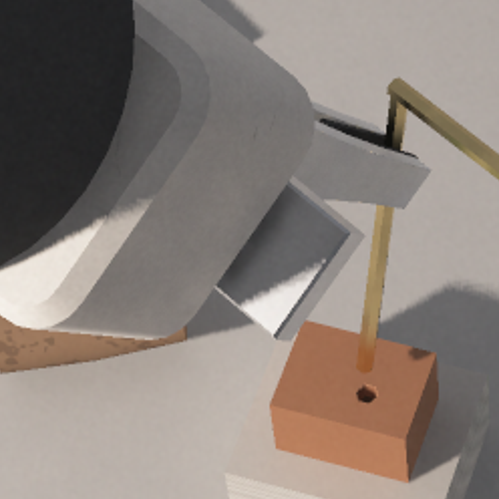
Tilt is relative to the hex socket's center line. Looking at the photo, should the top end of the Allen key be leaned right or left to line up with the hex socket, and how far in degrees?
Left, 7°
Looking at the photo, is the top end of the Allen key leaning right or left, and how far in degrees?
Right, 7°
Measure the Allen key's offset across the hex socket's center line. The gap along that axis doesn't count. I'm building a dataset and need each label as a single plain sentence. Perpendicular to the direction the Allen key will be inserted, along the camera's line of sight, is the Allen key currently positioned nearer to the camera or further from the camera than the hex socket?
It is positioned further from the camera.
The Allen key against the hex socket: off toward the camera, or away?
away
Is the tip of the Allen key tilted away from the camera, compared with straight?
No
